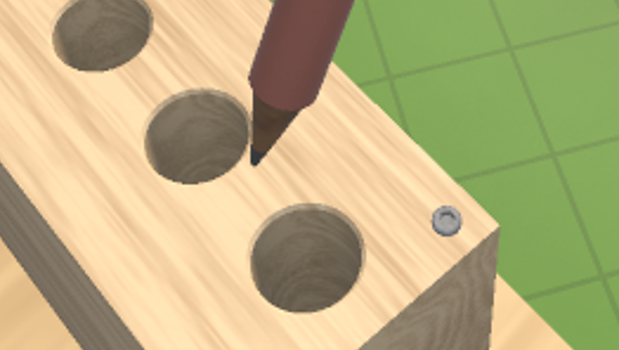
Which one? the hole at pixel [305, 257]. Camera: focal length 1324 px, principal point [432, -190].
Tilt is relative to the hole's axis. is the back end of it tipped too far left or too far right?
right

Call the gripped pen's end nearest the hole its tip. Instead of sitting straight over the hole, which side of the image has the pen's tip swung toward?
Left

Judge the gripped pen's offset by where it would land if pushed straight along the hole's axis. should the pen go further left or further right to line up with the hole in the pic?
further right

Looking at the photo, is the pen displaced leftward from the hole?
Yes

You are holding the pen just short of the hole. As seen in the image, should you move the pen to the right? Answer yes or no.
Yes

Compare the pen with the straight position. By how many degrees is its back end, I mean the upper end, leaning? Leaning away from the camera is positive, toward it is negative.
+7.8°

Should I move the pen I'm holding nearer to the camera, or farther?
I should move it nearer.

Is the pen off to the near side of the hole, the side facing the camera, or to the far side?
far
